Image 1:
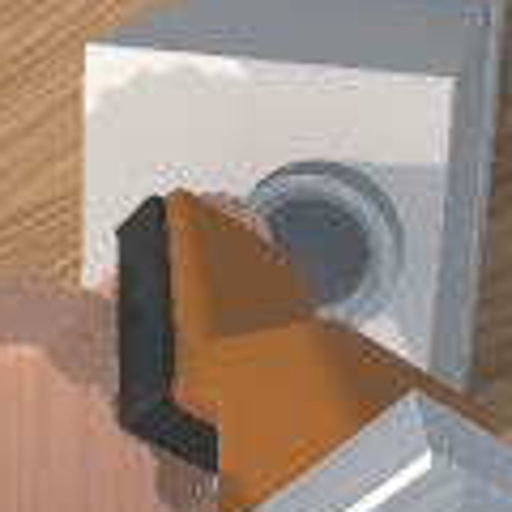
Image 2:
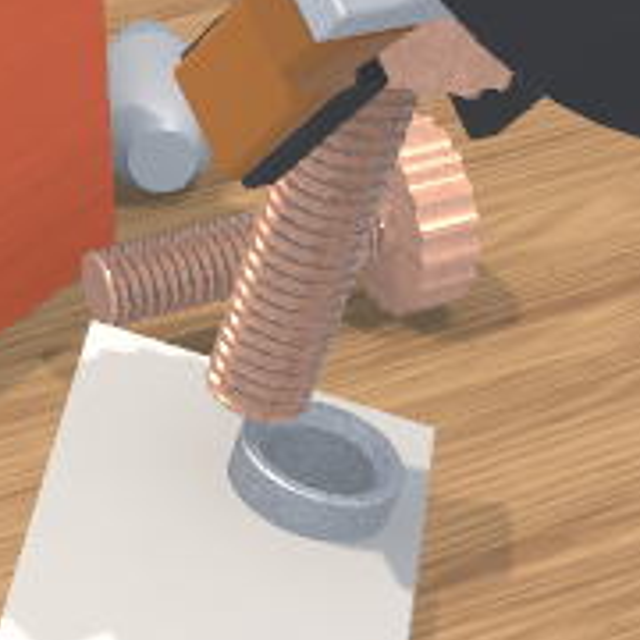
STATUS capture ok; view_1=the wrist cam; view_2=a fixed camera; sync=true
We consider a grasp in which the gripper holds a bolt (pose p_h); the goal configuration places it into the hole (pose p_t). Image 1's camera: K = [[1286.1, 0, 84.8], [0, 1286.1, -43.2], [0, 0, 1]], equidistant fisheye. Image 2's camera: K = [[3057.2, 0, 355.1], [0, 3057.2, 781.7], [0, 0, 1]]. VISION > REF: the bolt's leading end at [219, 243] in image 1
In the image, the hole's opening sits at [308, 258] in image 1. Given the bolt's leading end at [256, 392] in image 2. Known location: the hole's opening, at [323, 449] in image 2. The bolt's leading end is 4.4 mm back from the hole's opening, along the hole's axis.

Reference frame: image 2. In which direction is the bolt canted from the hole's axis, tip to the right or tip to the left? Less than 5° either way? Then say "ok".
ok

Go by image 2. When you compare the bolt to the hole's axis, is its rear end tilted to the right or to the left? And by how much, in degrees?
0.0°

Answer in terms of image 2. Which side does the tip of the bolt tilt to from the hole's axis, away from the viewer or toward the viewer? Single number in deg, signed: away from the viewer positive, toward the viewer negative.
0.0

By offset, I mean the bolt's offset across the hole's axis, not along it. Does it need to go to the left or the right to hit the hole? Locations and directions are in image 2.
right

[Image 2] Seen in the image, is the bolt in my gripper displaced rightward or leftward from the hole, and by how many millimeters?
Leftward, 11.9 mm
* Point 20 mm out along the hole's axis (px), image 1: [272, 314]
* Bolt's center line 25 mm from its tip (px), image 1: [160, 312]
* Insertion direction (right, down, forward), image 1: [0.38, -0.14, 0.91]
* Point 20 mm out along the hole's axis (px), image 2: [365, 336]
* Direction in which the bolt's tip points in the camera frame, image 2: [-0.30, 0.72, 0.62]
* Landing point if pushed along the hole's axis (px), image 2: [247, 416]
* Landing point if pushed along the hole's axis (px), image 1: [228, 232]
